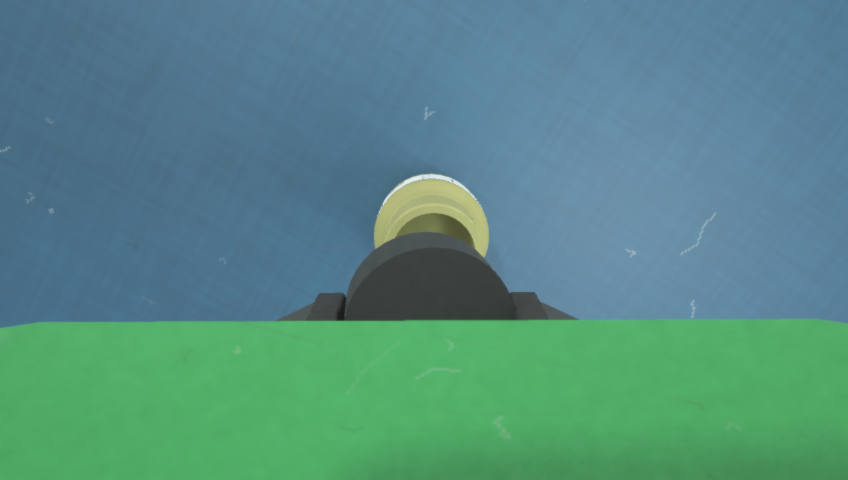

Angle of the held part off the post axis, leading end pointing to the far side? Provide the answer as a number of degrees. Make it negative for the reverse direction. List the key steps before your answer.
Leading end at (423, 306)
10 mm back along its center line: (429, 324)
If it were straight, that would be at (424, 323)
The difference has a component of 1.5 px to the far side
At about 4.38 px/mm, that's 1.5 / 4.38 = 0.3 mm
Its back end leans asin(0.3 / 10) = 2° that way, so its leading end points to the near side
Answer: -2
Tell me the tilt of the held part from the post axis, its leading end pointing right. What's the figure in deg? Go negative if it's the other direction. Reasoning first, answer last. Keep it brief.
Leading end at (423, 306)
10 mm back along its center line: (429, 324)
If it were straight, that would be at (424, 323)
The difference has a component of 4.8 px right
At about 4.67 px/mm, that's 4.8 / 4.67 = 1.0 mm
Its back end leans asin(1.0 / 10) = 6° that way, so its leading end points left
Answer: -6
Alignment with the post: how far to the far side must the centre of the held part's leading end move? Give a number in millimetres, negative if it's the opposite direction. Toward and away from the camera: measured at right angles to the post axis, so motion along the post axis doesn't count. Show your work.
Leading end at (423, 306), post at (433, 254)
Gap along the axis ≈ 39.5 mm
Pushed straight on, it lands at (422, 261)
Its miss has a component of 6.4 px to the far side
Scale that way ≈ 3.13 px/mm
Offset = 6.4 / 3.13 = 2.0 mm
Answer: -2.0
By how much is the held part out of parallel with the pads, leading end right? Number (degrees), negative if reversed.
-7
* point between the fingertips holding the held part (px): (427, 315)
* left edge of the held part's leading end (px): (346, 315)
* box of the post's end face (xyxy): [384, 205, 482, 300]
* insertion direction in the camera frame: [-0.01, -0.23, 0.97]
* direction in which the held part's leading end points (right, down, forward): [-0.12, -0.25, 0.96]
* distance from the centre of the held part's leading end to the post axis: 4.2 mm
